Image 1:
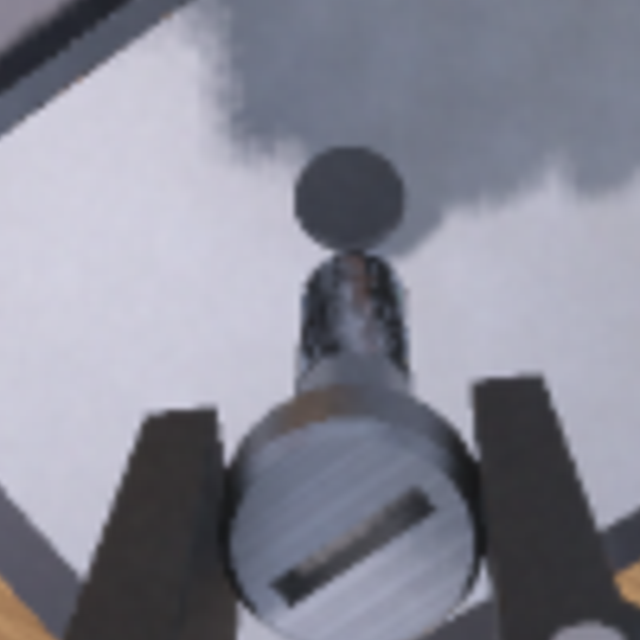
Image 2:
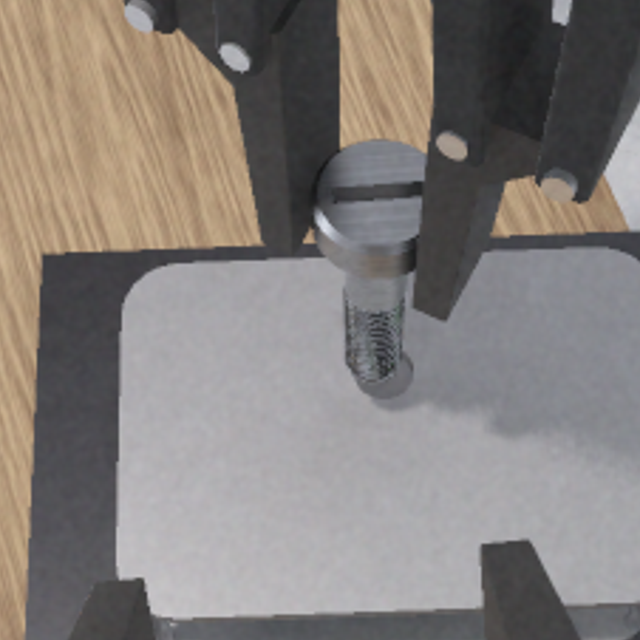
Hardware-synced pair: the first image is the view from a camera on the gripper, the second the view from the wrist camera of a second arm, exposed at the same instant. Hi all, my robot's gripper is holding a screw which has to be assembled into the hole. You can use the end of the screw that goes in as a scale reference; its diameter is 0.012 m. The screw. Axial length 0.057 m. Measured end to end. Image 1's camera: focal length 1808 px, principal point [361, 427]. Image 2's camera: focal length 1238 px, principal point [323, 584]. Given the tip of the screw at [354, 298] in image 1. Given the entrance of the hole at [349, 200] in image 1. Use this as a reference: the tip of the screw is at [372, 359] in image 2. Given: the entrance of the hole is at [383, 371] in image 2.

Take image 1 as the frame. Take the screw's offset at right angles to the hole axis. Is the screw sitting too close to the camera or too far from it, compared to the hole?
Too far
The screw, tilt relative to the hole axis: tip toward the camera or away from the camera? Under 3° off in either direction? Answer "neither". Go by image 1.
neither
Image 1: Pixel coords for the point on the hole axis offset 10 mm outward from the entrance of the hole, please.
[349, 228]
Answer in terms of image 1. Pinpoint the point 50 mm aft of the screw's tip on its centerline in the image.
[352, 507]
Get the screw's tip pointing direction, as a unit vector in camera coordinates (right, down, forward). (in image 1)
[0.00, -0.43, 0.90]
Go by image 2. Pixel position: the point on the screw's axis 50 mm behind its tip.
[378, 217]
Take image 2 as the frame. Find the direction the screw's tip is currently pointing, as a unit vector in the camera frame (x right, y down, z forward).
[0.02, 0.31, 0.95]
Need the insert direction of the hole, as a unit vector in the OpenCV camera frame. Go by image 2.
[0.02, 0.30, 0.95]
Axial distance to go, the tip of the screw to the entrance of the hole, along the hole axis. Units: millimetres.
16 mm
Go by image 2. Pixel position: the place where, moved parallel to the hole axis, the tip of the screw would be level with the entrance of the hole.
[371, 394]
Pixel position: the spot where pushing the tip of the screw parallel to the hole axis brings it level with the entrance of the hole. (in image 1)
[354, 249]
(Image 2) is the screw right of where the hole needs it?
no
